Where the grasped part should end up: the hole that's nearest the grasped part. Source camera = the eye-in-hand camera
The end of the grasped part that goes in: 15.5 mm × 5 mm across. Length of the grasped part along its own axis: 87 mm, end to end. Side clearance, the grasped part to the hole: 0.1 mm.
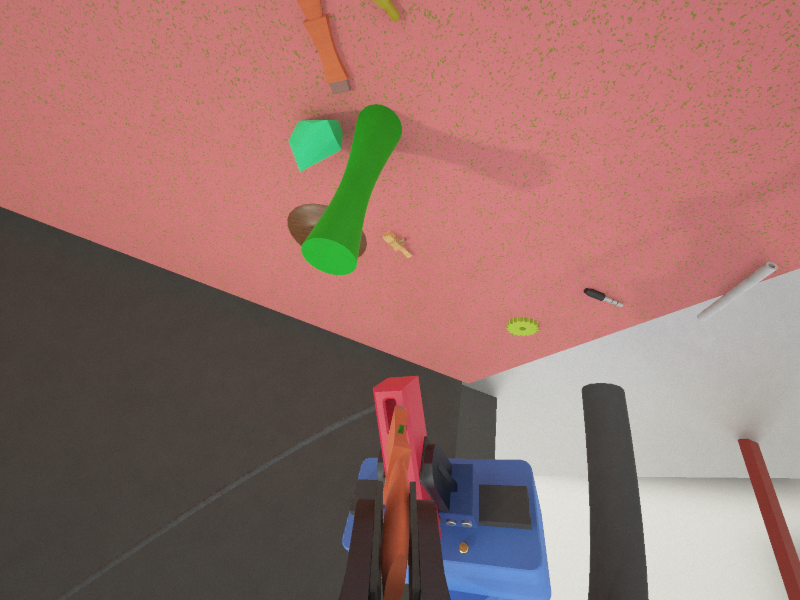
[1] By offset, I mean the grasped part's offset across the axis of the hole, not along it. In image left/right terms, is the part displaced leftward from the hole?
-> No

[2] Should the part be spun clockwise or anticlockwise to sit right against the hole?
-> anticlockwise

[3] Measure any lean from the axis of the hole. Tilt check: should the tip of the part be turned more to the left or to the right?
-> right

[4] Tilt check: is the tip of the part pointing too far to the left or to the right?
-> left

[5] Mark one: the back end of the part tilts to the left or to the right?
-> right

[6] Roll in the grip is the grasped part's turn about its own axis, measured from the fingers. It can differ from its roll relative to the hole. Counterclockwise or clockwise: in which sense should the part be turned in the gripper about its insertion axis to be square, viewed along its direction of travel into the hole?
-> Counterclockwise

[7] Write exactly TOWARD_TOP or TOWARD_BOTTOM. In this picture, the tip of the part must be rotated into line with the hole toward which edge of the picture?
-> TOWARD_TOP

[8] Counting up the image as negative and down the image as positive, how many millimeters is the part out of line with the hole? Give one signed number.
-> +1 mm
